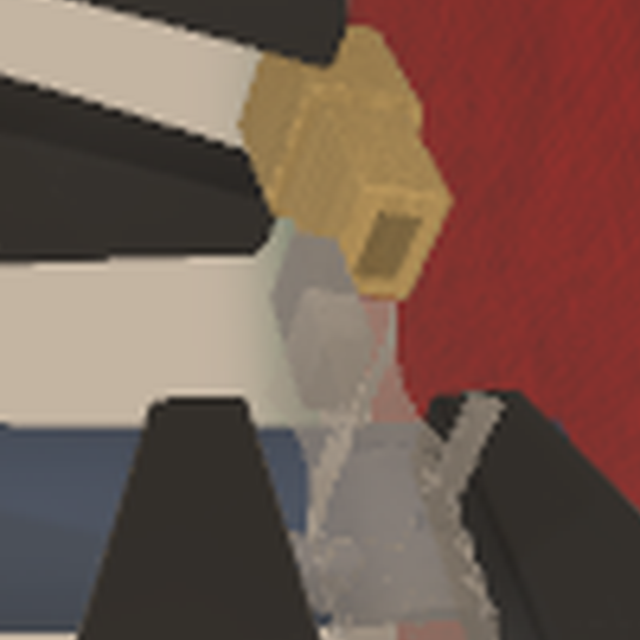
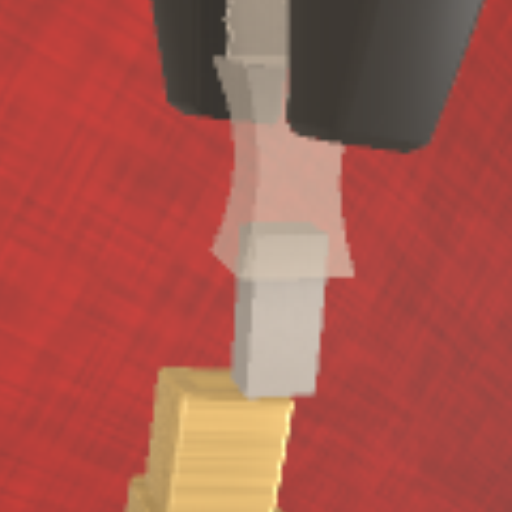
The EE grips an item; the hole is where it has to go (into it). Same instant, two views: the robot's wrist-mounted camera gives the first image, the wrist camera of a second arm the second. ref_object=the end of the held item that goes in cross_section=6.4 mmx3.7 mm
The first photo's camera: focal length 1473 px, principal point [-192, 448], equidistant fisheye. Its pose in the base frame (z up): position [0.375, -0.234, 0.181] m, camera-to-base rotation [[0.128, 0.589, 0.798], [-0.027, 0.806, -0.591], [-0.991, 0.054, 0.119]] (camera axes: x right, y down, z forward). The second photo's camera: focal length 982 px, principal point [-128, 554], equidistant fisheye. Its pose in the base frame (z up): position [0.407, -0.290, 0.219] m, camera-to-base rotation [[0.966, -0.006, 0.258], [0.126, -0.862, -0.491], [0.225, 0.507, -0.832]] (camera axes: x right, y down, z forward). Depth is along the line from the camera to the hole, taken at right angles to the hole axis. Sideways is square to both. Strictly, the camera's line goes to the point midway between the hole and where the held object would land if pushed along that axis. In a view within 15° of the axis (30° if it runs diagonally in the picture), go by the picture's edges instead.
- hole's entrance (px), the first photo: [387, 247]
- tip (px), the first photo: [302, 267]
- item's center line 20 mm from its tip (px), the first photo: [356, 429]
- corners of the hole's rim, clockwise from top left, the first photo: [378, 211], [423, 217], [394, 280], [351, 275]
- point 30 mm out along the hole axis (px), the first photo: [507, 532]
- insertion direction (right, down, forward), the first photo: [-0.01, -0.73, 0.69]
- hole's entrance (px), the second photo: [225, 381]
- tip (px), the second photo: [272, 387]
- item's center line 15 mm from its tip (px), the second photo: [284, 217]
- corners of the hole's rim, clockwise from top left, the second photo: [185, 373], [250, 376], [265, 390], [198, 387]
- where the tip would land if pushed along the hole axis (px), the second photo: [268, 411]
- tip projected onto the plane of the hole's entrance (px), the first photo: [295, 250]
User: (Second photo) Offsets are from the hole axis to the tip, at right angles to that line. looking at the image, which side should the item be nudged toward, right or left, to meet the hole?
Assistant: left
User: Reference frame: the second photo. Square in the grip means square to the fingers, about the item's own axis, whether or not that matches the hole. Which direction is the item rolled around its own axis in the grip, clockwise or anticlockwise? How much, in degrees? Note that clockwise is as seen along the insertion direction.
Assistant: clockwise, 7 degrees
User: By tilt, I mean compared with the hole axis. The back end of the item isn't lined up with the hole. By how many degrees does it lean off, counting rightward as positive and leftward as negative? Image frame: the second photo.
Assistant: -3°
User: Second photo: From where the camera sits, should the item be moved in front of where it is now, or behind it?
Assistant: behind
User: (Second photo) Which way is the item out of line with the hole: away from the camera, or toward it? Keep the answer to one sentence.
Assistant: It is out of line toward the camera.
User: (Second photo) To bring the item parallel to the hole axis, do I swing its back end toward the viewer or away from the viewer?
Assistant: away
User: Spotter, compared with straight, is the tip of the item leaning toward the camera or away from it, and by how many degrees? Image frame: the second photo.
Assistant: Away from the camera, 7°
